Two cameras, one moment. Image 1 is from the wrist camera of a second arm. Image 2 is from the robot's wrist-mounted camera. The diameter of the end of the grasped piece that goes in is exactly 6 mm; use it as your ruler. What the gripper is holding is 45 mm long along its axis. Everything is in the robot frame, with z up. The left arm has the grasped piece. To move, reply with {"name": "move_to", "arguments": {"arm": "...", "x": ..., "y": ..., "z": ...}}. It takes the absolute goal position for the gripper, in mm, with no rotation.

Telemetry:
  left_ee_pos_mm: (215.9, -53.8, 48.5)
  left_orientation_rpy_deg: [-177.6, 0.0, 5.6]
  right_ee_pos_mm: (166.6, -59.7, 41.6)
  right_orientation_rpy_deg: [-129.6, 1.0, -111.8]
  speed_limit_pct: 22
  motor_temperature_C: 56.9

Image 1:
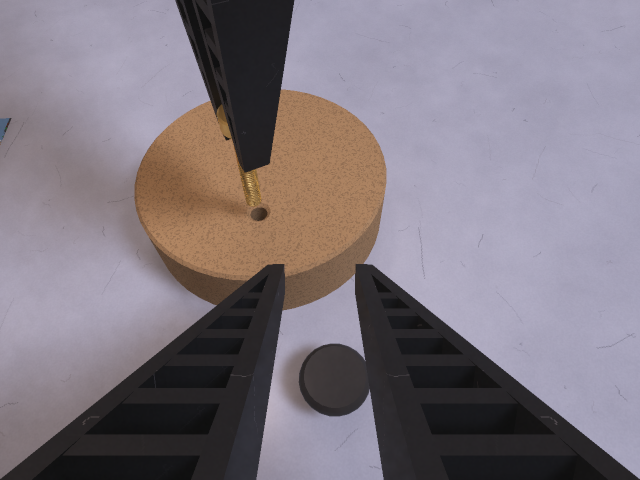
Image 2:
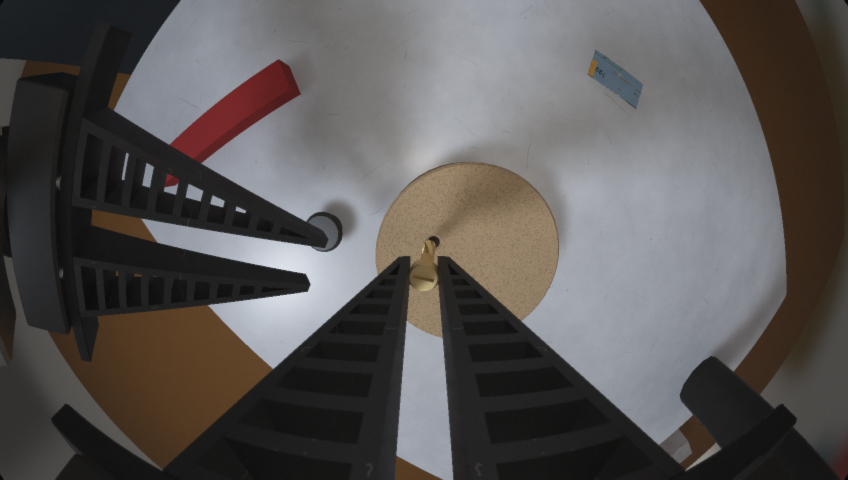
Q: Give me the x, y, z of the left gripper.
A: (215.9, -53.8, 48.5)
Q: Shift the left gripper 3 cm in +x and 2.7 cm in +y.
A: {"name": "move_to", "arguments": {"arm": "left", "x": 245.9, "y": -26.8, "z": 48.5}}
